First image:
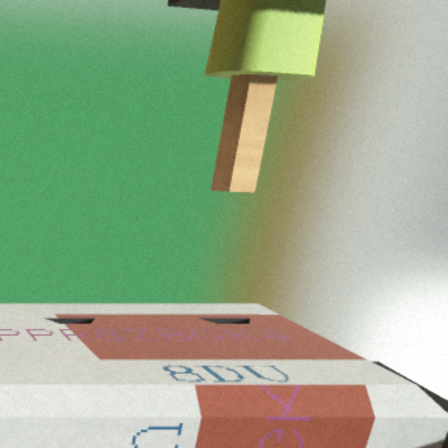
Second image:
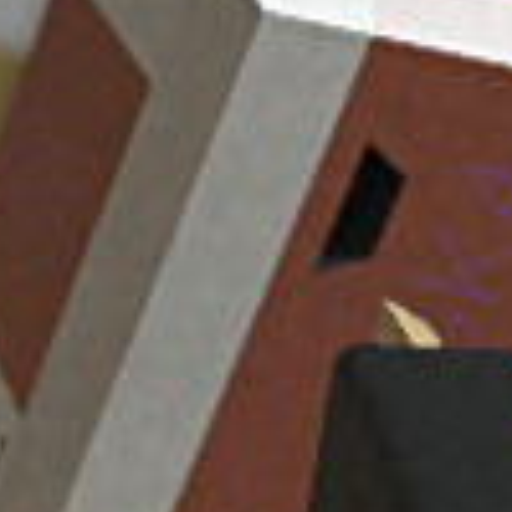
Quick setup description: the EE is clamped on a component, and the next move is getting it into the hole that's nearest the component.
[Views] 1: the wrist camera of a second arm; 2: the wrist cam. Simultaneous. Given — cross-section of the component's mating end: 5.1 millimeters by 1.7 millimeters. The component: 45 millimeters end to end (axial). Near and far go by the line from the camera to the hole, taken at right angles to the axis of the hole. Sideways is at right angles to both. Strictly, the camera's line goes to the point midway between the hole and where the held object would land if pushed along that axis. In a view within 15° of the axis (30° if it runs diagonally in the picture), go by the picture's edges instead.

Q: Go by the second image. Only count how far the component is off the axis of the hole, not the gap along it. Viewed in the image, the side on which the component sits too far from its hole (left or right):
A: Left
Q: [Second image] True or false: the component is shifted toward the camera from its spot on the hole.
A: True
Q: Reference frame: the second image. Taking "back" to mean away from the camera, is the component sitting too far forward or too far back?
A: too far forward
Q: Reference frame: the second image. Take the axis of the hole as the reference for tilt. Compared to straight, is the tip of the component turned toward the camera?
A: No
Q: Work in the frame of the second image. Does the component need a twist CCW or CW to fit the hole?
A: It needs a 12° twist CW.
